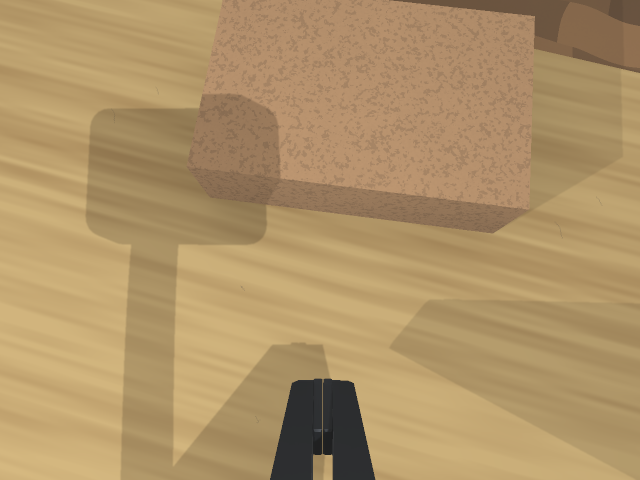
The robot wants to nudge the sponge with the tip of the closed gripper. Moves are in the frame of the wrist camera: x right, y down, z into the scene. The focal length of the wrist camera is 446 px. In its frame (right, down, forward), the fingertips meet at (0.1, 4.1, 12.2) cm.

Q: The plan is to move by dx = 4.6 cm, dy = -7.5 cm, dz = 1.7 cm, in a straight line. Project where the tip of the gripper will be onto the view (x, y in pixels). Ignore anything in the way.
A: (470, 131)

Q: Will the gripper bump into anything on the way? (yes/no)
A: yes
